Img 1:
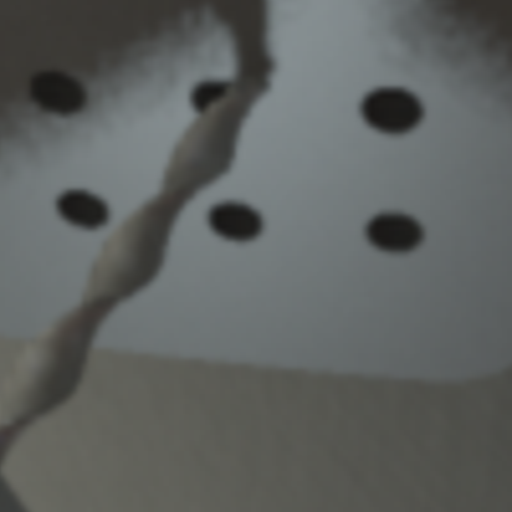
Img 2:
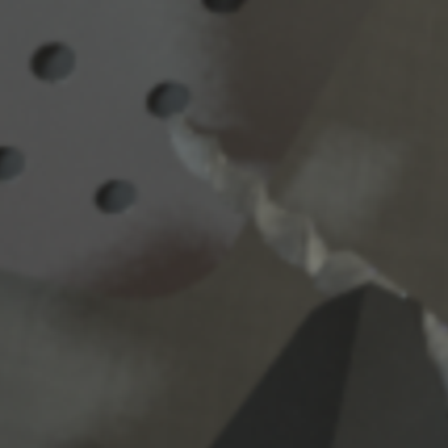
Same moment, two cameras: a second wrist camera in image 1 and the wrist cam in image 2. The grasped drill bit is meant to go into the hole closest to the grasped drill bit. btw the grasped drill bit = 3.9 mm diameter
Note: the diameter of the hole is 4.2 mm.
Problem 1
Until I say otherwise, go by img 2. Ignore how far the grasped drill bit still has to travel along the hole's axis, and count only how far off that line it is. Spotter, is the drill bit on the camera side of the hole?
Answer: No
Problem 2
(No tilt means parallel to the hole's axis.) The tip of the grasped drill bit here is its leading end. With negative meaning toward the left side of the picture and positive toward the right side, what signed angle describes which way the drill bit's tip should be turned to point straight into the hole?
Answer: +11°
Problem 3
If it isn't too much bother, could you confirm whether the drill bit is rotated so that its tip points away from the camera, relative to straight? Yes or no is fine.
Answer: Yes
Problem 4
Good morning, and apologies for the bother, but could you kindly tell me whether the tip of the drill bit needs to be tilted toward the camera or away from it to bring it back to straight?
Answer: Toward
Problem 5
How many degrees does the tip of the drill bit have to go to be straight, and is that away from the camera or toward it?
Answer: 11°, toward the camera
